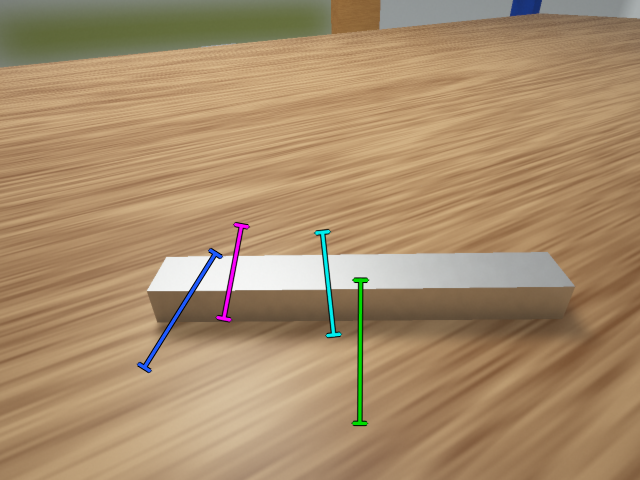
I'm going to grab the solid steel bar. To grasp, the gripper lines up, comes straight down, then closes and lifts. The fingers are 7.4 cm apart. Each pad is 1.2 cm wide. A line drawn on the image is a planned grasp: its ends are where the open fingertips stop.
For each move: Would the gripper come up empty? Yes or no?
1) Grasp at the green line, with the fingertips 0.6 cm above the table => Yes
